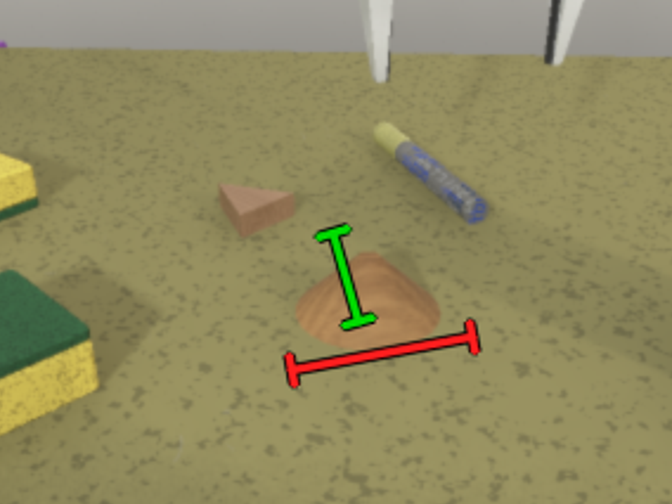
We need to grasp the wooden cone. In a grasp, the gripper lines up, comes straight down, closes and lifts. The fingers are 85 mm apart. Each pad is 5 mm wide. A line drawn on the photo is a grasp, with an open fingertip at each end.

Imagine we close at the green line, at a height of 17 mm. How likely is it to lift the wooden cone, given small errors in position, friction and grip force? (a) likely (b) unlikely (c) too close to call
b
